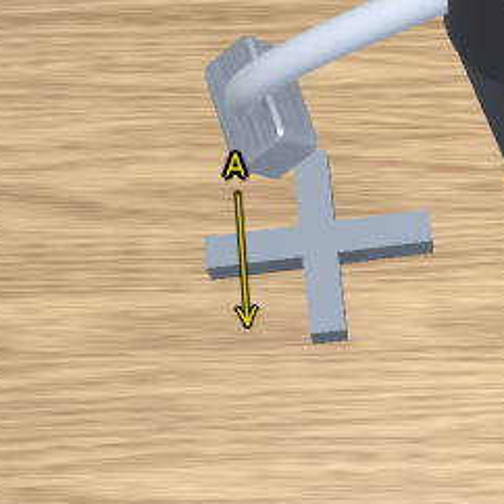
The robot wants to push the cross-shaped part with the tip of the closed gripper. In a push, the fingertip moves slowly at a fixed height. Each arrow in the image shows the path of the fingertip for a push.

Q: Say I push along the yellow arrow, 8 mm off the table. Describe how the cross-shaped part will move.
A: It slides, and turns counterclockwise by about 45° (seen from above).
